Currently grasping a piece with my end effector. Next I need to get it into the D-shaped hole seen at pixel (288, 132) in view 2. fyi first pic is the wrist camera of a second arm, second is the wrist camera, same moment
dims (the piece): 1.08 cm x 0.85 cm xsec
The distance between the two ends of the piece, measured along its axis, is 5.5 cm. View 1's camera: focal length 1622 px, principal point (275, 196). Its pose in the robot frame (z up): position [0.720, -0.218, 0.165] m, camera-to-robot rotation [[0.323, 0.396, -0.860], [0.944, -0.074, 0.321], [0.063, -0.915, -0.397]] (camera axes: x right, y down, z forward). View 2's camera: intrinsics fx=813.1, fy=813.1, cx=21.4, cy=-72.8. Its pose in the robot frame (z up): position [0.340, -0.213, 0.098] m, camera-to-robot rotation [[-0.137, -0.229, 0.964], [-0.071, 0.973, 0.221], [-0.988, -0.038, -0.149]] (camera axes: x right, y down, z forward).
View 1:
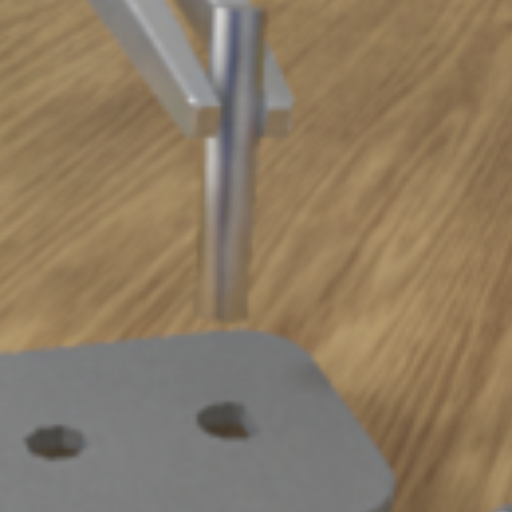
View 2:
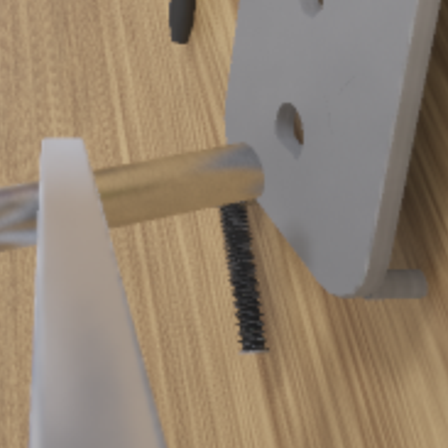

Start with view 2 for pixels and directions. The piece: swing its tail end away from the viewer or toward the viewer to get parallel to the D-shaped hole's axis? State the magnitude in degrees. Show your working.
If it were straight, the piece would be seen about 66° from end-on
It's seen about 59° from end-on
Its tail end leans 66 - 59 = 7° toward the viewer, so its tip points away from the viewer
=> Away, 7°
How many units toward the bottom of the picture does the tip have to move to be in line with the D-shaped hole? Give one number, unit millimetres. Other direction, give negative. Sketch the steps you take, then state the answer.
Tip at (247, 170), D-shaped hole at (288, 132)
Gap along the axis ≈ 14.4 mm
Pushed straight in, it lands at (317, 170)
Its miss has a component of 38.5 px toward the bottom of the picture
Scale that way ≈ 5.11 px/mm
Offset = 38.5 / 5.11 = 7.5 mm
=> -7.5
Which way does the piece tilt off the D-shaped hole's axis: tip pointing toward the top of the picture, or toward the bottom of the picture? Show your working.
Tip at (247, 170)
30 mm back along its center line: (106, 199)
If it were straight, that would be at (96, 171)
The difference has a component of 26.5 px toward the bottom of the picture
At about 5.66 px/mm, that's 26.5 / 5.66 = 4.7 mm
Its tail end leans asin(4.7 / 30) = 9° that way, so its tip points toward the top of the picture
=> Up
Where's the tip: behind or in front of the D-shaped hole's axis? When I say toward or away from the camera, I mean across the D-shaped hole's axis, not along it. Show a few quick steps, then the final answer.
View 2: tip at (247, 170), D-shaped hole at (288, 132)
View 1: tip at (223, 313), D-shaped hole at (231, 420)
Let g be the gap along the axis, d the offset away from view 2's camera, and s the offset downward in view 2
s ≈ 7.5 mm
In view 2 it looks 8.2 mm out along the axis: 0.89 g + 0.45 d - 0.01 s = 8.2
In view 1 it looks 18.9 mm out along the axis: 0.85 g - 0.35 d + 0.39 s = 18.9
Solving: g = 14.5 mm, d = -10.4 mm
=> In front
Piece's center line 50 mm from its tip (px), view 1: (240, 35)
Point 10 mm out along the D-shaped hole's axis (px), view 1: (234, 371)
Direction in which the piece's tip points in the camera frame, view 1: [-0.07, 0.98, 0.20]
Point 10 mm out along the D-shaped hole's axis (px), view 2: (244, 132)
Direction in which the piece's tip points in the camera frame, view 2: [0.95, -0.08, 0.32]
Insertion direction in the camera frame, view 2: [0.99, 0.04, 0.15]
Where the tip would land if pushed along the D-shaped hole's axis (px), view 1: (219, 383)
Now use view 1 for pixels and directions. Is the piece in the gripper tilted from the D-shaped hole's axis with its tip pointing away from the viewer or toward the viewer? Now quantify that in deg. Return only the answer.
Toward, 12°
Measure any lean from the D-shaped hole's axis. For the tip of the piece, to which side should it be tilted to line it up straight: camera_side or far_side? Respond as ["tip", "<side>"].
["tip", "far_side"]
